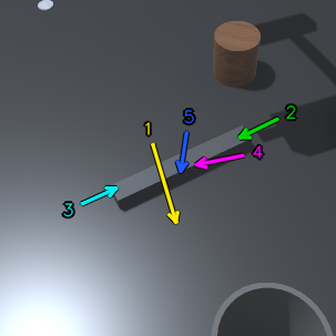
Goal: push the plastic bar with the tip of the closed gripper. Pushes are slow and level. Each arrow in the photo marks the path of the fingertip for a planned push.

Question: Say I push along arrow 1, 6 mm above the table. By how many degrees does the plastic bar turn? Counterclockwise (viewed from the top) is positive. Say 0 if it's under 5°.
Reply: 43
